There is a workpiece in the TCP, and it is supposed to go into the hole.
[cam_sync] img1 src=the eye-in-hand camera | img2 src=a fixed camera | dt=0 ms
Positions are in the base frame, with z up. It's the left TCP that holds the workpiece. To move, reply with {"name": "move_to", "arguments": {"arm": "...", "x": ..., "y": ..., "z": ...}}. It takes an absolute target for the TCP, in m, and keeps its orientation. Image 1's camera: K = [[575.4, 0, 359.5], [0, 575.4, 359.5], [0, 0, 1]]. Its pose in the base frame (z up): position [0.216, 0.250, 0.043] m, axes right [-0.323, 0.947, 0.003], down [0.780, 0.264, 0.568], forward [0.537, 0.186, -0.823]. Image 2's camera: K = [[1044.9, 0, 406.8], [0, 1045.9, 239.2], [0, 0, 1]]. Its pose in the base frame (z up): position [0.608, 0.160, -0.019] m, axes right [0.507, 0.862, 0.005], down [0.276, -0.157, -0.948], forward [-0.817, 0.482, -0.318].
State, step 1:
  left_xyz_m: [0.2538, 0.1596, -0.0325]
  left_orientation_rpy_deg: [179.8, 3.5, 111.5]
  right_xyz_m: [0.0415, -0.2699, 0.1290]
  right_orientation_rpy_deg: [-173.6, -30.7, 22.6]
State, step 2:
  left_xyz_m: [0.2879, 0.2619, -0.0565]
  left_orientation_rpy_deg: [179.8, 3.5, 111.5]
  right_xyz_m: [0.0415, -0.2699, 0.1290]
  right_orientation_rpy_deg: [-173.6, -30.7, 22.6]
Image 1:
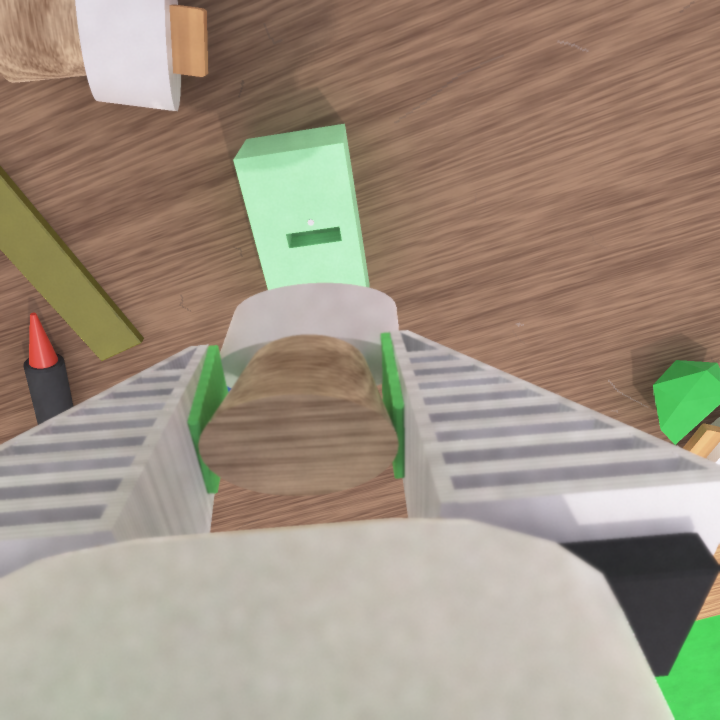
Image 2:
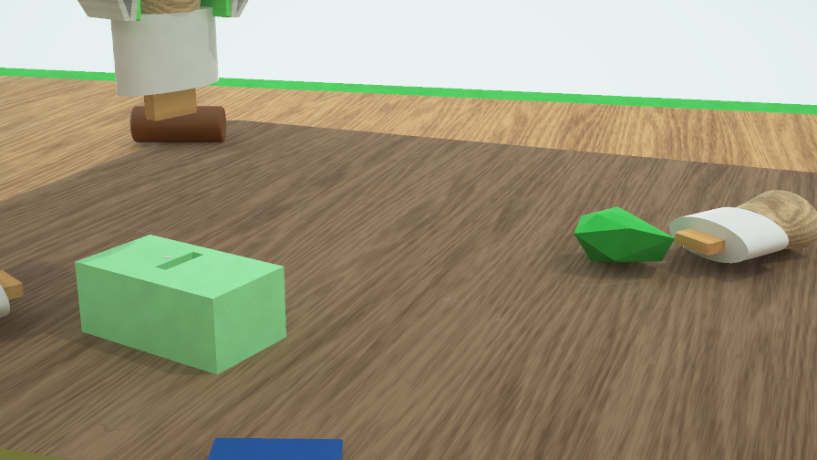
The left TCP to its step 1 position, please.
{"name": "move_to", "arguments": {"arm": "left", "x": 0.2538, "y": 0.1596, "z": -0.0325}}
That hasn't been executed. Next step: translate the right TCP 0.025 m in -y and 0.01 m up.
{"name": "move_to", "arguments": {"arm": "right", "x": 0.0415, "y": -0.2949, "z": 0.1390}}
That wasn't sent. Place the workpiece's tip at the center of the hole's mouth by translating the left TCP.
{"name": "move_to", "arguments": {"arm": "left", "x": 0.2933, "y": 0.2596, "z": -0.1035}}
